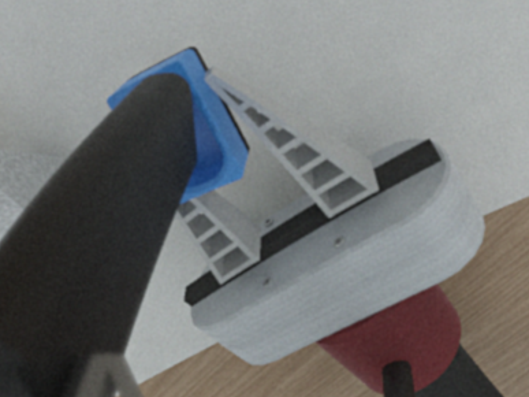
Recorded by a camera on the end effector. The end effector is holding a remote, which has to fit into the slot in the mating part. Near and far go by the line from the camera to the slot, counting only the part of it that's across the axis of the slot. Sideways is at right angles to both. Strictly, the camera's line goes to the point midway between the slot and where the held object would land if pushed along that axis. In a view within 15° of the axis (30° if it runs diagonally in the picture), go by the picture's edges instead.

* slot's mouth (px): (175,137)
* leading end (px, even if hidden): (168,124)
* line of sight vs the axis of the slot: 25 degrees
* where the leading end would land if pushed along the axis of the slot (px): (176,113)
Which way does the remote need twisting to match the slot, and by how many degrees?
Counterclockwise, 23°
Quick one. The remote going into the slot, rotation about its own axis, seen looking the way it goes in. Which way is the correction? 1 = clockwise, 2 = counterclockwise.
2
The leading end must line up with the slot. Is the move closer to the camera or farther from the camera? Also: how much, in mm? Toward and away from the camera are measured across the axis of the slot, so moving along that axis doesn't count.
farther, 7.5 mm
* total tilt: 0 degrees
